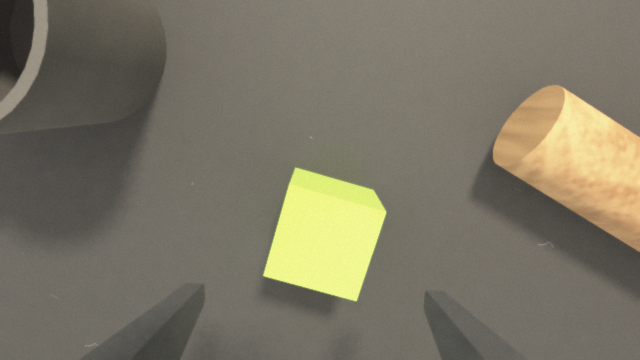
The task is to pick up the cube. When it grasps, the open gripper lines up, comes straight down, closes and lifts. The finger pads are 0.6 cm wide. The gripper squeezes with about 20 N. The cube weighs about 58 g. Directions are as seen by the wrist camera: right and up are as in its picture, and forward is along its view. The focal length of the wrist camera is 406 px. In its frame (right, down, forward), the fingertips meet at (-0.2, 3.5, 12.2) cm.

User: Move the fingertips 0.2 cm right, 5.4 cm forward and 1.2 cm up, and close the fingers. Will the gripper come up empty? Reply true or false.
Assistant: false

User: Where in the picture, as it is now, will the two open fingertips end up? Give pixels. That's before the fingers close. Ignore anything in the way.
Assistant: (243, 229) and (395, 233)

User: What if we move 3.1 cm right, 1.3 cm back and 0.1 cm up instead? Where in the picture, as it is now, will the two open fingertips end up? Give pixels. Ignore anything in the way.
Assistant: (305, 303) and (551, 310)

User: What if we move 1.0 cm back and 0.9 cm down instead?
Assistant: (193, 336) and (434, 343)

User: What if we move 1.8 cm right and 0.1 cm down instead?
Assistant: (264, 297) and (484, 304)

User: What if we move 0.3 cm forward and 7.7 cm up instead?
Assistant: (207, 38) and (422, 45)

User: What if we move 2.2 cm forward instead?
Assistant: (222, 275) and (408, 280)
